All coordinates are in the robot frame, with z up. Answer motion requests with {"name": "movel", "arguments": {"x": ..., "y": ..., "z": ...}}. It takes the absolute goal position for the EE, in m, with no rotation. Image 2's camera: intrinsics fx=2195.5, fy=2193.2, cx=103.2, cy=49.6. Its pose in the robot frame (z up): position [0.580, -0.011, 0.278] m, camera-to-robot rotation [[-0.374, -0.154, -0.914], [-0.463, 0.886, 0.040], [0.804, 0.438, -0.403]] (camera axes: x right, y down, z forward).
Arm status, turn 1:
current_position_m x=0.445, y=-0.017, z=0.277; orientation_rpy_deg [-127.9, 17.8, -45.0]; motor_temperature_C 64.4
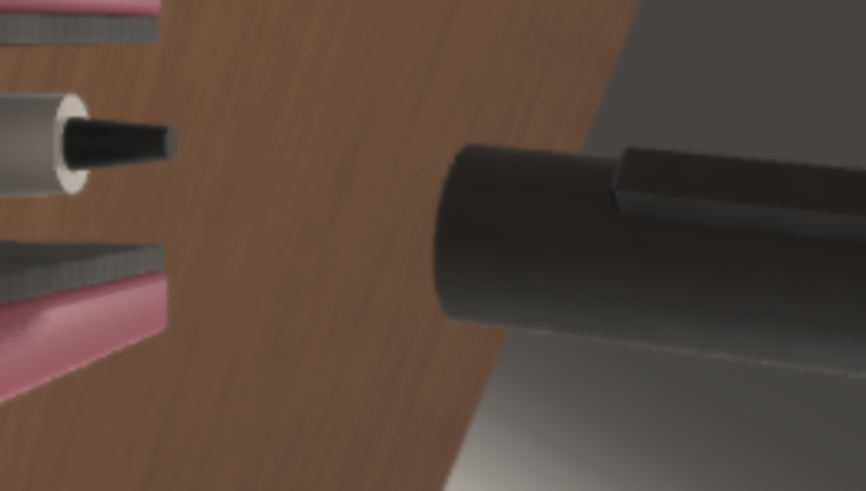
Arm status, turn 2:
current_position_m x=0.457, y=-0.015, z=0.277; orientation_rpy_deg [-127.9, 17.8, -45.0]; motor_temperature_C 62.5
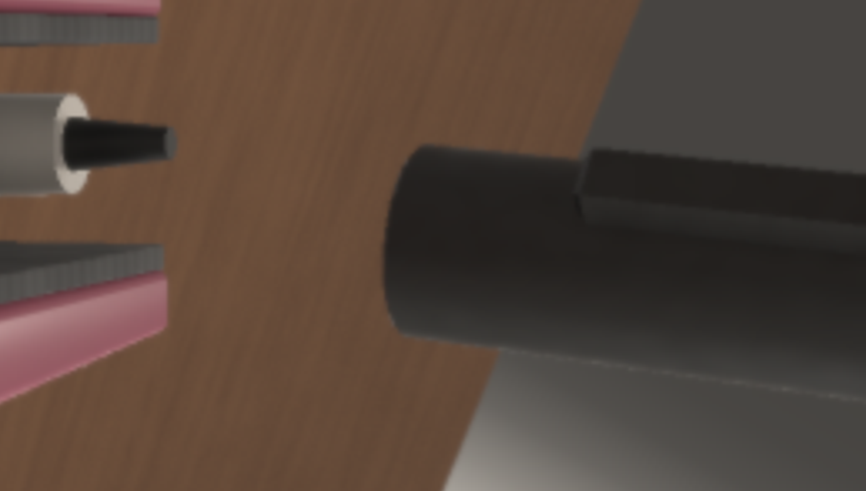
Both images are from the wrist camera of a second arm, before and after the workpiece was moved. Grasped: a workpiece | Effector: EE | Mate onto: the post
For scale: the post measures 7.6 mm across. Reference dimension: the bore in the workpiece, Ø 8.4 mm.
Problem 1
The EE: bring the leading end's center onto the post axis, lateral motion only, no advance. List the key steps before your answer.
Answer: Now at x=0.457, y=-0.015, z=0.277
Move by x=-0.009, y=-0.006, z=-0.003
x: 0.457 - 0.009 = 0.448
y: -0.015 - 0.006 = -0.021
z: 0.277 - 0.003 = 0.274
Final answer: {"name": "movel", "arguments": {"x": 0.448, "y": -0.021, "z": 0.274}}
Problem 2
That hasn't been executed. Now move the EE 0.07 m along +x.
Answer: {"name": "movel", "arguments": {"x": 0.527, "y": -0.015, "z": 0.277}}
